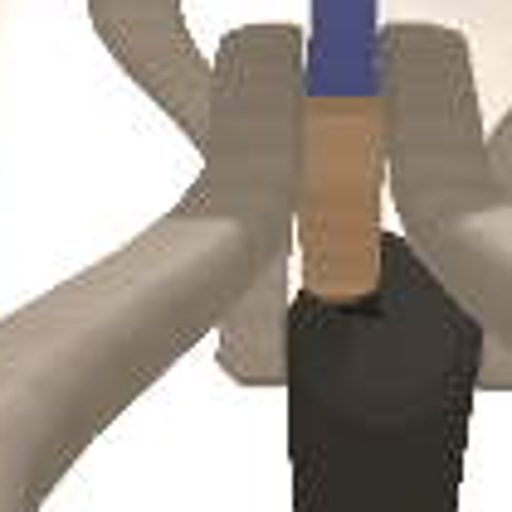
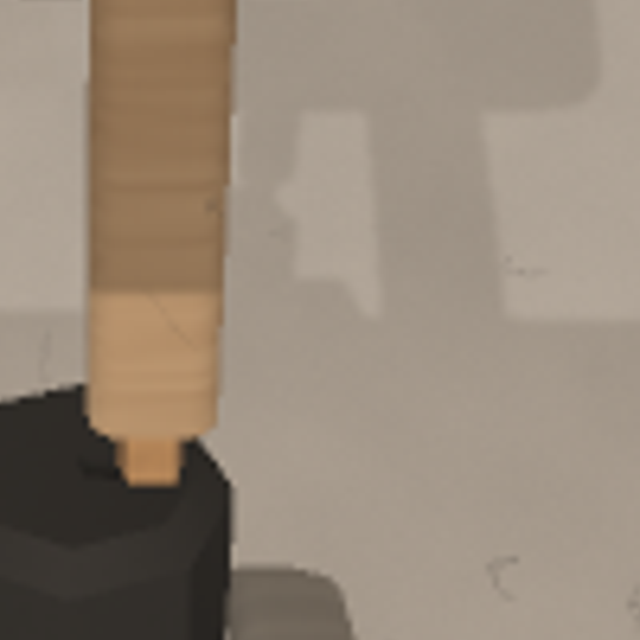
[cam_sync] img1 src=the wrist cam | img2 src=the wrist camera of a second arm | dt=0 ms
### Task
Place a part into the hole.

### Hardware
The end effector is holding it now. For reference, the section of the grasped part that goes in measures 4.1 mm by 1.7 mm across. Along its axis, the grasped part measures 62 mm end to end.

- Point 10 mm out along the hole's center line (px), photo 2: (112, 336)

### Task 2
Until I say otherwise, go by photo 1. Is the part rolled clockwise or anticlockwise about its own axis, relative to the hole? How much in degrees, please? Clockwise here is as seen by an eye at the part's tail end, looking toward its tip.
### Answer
Hard to tell from this view: somewhere between 0° and 29° anticlockwise. I'd look again from closer, or from another side.
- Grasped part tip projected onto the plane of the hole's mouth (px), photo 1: (338, 295)

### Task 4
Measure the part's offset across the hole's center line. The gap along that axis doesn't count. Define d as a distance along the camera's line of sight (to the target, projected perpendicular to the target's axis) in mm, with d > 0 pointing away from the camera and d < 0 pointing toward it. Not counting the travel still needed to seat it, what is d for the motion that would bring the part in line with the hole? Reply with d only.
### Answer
-1.1

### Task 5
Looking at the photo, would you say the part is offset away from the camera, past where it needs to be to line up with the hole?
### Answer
Yes
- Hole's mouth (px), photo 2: (111, 467)
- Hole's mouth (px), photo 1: (362, 307)
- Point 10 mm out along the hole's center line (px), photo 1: (364, 254)
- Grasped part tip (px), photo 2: (150, 473)
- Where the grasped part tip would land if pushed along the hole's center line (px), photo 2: (150, 479)
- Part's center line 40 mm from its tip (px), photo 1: (343, 45)
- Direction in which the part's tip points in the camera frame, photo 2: [0.01, 0.90, 0.43]
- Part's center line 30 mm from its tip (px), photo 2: (161, 38)

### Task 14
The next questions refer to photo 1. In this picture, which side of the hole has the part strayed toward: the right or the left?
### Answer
It has strayed toward the left.
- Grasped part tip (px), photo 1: (338, 293)

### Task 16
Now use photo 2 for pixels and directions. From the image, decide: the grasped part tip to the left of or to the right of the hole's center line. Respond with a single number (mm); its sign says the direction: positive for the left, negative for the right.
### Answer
-2.5

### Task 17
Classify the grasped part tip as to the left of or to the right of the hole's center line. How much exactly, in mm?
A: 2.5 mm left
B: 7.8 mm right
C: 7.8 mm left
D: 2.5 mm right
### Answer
D
